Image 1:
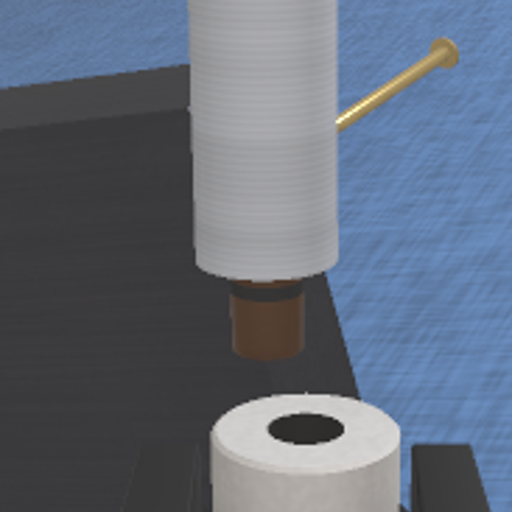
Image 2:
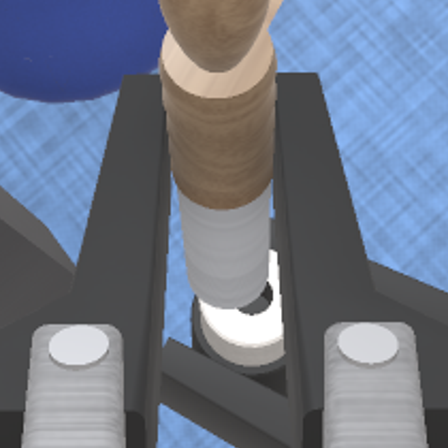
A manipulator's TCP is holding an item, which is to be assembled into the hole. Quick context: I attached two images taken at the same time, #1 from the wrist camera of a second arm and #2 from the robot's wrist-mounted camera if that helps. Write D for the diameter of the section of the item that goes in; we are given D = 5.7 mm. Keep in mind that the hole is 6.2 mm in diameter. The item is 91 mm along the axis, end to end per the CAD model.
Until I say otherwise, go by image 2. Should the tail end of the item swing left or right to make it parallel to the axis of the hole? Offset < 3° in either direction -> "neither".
neither

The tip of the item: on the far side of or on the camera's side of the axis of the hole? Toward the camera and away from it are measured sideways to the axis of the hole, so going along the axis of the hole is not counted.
camera's side

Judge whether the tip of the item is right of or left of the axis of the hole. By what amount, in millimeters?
left, 3.2 mm

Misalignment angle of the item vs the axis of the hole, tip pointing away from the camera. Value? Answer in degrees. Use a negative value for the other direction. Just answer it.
0
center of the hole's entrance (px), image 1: [305, 428]
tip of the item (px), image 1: [268, 348]
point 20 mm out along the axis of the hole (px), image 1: [305, 185]
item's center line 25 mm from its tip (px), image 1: [263, 33]
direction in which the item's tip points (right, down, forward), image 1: [0.01, 0.95, 0.32]
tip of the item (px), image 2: [228, 290]
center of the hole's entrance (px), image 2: [251, 294]
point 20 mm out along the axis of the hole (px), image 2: [254, 237]
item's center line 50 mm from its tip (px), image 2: [220, 115]
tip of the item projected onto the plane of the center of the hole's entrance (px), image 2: [228, 305]
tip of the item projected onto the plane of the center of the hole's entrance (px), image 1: [268, 417]
